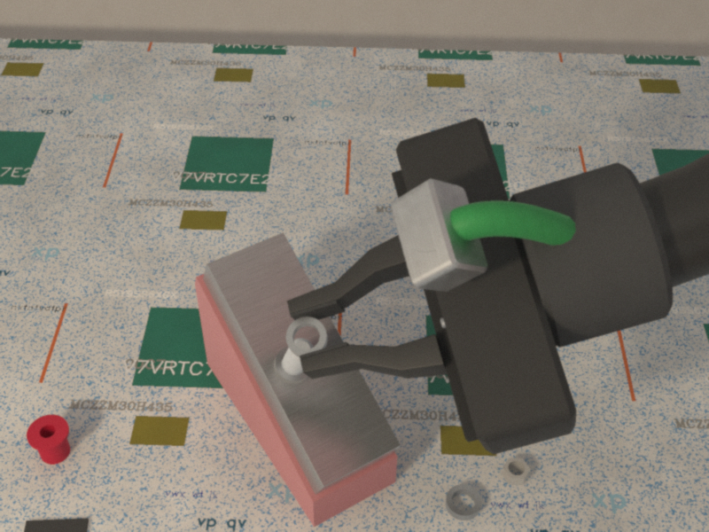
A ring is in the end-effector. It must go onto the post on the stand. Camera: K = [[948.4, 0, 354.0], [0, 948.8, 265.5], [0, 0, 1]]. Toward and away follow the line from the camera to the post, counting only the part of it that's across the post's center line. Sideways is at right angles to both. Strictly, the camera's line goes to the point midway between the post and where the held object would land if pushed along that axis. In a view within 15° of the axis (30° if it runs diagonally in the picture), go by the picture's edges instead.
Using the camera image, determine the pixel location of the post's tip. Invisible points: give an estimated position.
(302, 348)
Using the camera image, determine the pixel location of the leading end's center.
(307, 339)
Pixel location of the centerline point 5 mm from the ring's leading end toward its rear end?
(306, 336)
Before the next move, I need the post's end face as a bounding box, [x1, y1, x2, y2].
[294, 340, 310, 356]
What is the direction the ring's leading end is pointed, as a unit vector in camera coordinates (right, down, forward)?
[0.08, 0.33, 0.94]
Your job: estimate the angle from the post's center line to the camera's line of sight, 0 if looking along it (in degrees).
20.7°
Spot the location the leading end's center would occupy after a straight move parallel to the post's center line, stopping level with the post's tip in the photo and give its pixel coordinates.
(302, 348)
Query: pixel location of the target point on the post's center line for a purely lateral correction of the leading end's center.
(307, 339)
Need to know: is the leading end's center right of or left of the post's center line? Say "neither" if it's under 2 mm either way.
neither
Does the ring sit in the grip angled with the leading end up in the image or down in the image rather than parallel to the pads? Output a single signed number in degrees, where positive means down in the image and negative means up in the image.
0.2
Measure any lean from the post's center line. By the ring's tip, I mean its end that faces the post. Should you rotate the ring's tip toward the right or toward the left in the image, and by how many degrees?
Toward the left, 13.5°
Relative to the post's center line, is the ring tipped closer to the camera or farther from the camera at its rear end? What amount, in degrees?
Closer, 11.6°
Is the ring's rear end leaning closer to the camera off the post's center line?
Yes
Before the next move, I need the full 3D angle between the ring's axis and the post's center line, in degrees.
17.7°
